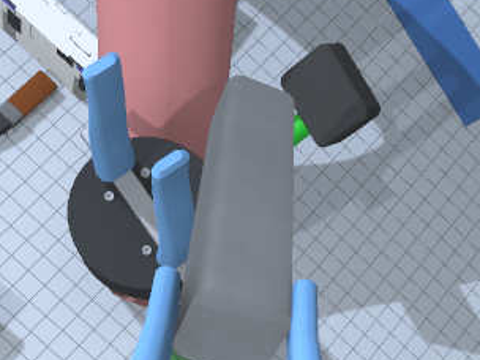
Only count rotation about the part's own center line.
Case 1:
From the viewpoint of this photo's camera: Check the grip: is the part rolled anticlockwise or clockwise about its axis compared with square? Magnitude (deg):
17 degrees clockwise
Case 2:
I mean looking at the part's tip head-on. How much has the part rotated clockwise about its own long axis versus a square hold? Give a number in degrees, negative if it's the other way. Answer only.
-17
